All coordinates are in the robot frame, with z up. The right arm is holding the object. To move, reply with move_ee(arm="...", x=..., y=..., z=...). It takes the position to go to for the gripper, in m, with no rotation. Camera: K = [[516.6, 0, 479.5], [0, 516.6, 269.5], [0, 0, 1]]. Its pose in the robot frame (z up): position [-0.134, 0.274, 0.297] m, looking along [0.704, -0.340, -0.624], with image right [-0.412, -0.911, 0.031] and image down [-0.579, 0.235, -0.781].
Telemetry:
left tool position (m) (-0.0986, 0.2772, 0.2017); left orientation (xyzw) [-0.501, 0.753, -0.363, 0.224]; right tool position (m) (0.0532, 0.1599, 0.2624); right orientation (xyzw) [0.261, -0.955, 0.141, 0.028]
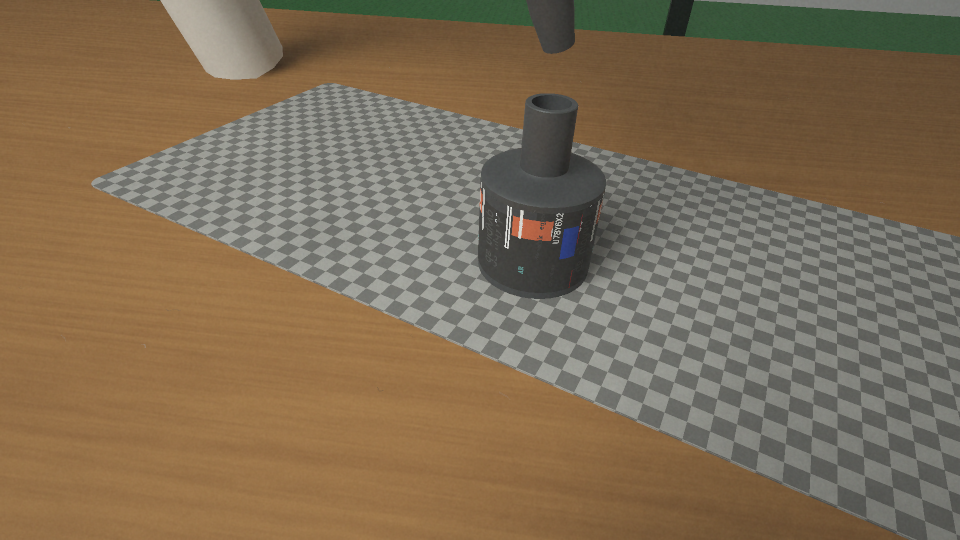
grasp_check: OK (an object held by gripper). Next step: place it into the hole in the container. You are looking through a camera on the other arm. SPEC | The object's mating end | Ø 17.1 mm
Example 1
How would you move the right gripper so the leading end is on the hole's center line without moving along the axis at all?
move_ee(arm="right", x=0.0532, y=0.1598, z=0.2624)
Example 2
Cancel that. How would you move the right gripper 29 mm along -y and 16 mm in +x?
move_ee(arm="right", x=0.0692, y=0.1309, z=0.2624)
